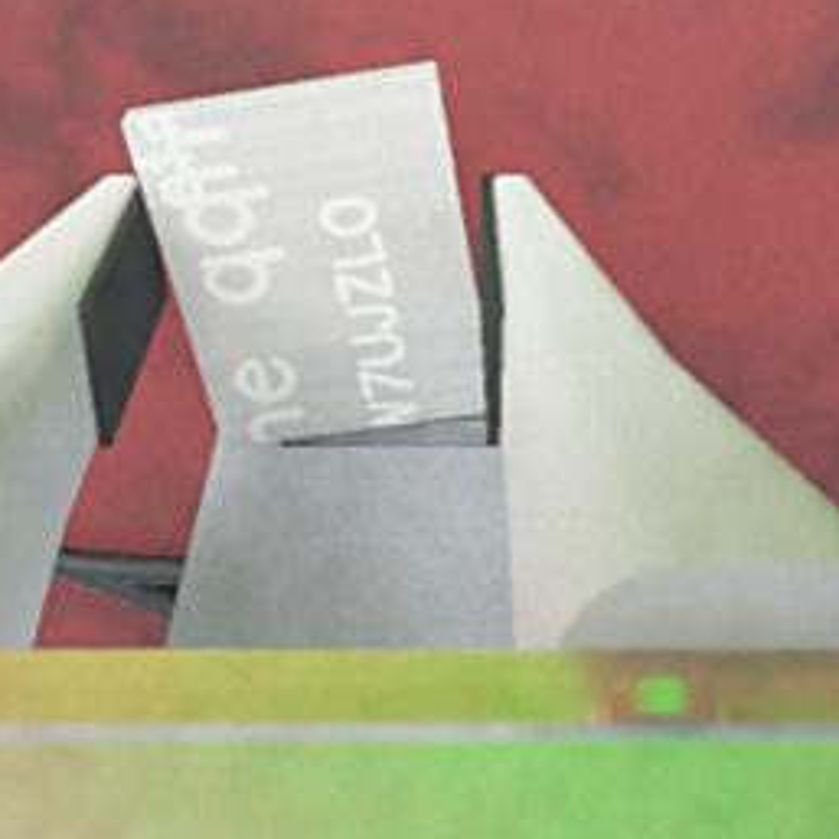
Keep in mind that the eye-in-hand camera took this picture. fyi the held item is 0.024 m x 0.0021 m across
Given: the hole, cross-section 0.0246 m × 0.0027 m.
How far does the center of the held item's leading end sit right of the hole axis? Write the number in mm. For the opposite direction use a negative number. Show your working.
Leading end at (361, 422), hole at (423, 433)
Gap along the axis ≈ 2.2 mm
Pushed straight in, it lands at (362, 442)
Its miss has a component of 61.5 px left
Scale that way ≈ 11.31 px/mm
Offset = 61.5 / 11.31 = 5.4 mm
Answer: -5.4

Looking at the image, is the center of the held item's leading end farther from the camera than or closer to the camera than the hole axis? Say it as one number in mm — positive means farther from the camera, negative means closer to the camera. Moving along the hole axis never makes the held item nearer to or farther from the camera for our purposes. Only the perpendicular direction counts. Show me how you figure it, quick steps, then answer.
Leading end at (361, 422), hole at (423, 433)
Gap along the axis ≈ 2.2 mm
Pushed straight in, it lands at (362, 442)
Its miss has a component of 7.2 px closer to the camera
Scale that way ≈ 7.38 px/mm
Offset = 7.2 / 7.38 = 1.0 mm
Answer: -1.0
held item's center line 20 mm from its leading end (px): (312, 226)
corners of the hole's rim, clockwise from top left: (286, 424), (559, 424), (562, 443), (283, 443)
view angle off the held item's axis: 52°
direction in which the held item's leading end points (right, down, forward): [0.17, 0.89, 0.43]
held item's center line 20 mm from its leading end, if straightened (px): (354, 222)
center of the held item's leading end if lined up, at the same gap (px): (423, 414)
